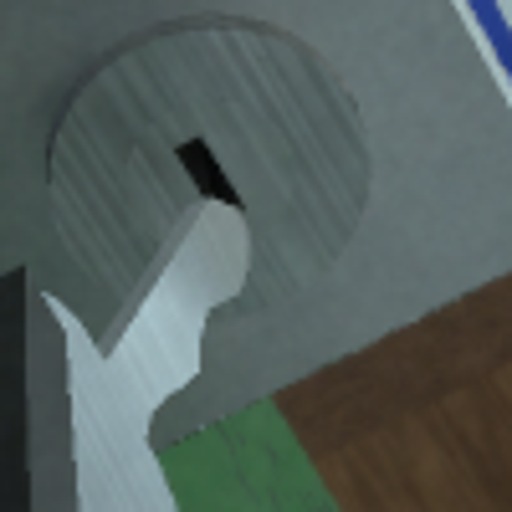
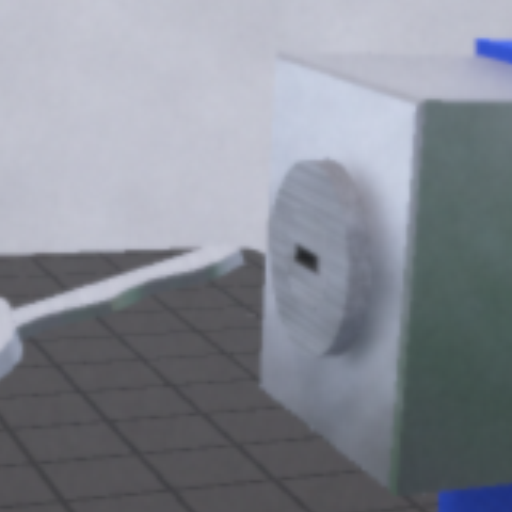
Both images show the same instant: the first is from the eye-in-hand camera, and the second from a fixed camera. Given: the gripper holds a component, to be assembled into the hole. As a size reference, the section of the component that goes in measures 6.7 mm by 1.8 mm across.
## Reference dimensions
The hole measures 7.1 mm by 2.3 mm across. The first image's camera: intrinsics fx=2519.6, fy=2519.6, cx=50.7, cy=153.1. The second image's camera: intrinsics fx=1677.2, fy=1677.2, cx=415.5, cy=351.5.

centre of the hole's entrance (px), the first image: (209, 179)
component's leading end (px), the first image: (231, 223)
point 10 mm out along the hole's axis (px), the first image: (224, 241)
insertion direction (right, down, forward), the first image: [-0.05, -0.43, 0.90]
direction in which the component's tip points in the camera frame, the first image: [0.33, -0.41, 0.85]
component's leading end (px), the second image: (240, 253)
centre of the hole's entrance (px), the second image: (307, 258)
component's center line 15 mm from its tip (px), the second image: (118, 293)
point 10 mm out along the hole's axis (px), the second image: (229, 261)
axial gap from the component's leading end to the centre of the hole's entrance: 8.5 mm
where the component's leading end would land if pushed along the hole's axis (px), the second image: (306, 251)
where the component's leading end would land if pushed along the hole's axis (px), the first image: (219, 170)
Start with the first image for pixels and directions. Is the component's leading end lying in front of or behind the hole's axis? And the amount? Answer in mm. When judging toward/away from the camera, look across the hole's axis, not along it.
in front, 0.5 mm
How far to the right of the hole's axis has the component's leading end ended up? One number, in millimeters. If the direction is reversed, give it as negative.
0.8
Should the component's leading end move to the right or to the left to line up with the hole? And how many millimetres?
left, 0.8 mm
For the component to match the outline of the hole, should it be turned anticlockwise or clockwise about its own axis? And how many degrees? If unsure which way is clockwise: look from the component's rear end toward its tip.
anticlockwise, 2°
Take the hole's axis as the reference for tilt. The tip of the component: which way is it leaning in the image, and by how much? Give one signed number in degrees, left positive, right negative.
-21°
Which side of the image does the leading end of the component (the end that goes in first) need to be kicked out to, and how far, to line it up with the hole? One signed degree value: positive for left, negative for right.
21°
